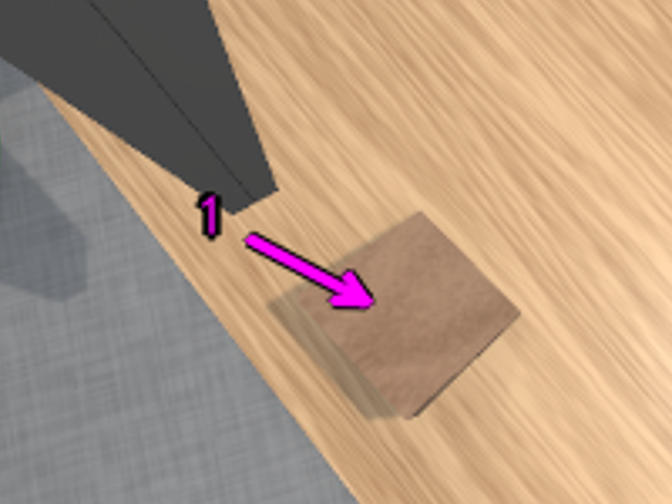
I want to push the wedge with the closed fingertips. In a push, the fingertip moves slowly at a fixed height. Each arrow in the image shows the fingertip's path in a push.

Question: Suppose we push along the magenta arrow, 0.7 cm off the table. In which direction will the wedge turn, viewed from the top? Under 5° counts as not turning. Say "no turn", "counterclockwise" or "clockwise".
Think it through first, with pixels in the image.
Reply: The push goes from [251, 239] to [365, 301].
In the image, it goes mostly right.
The center of mass is at [401, 322].
The push's line passes through the center of mass.
Pushing right, through the center of mass, slides it with almost no turn.
Answer: no turn
